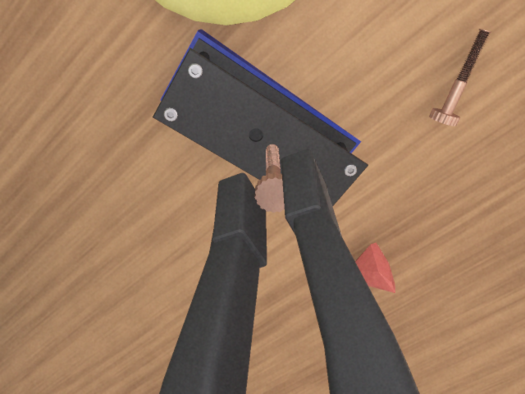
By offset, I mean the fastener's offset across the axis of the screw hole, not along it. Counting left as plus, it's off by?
-6.3 mm

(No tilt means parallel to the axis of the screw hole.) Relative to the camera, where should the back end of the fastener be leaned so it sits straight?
Away from the camera

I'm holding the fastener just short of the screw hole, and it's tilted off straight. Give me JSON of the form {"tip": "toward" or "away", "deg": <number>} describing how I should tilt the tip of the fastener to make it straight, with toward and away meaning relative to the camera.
{"tip": "toward", "deg": 2}

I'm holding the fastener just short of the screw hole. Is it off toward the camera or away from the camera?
It's off away from the camera.

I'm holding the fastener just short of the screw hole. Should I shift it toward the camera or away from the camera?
I should shift it toward the camera.

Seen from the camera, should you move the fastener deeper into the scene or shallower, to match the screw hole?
Shallower
